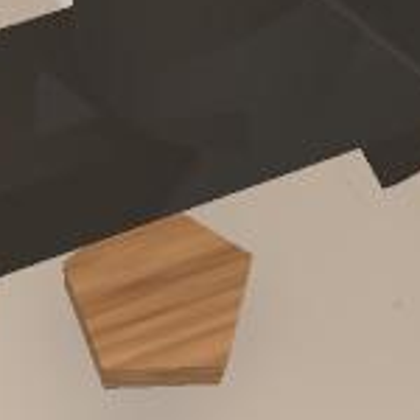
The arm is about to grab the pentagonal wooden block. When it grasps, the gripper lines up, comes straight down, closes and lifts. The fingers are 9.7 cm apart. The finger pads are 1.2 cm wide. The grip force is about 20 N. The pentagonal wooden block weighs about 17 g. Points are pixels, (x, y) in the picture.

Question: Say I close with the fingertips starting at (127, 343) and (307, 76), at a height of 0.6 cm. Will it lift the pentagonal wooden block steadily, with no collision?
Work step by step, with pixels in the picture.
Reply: Way in: a finger hits the pentagonal wooden block at (148, 342).
Answer: No.
